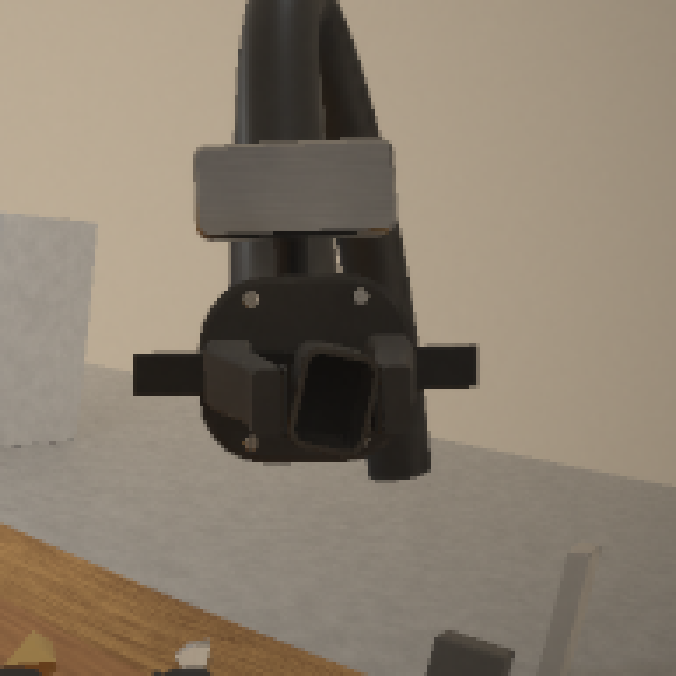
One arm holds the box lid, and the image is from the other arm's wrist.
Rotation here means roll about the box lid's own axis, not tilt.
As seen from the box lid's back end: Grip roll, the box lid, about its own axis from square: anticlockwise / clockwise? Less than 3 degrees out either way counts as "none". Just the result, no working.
Anticlockwise
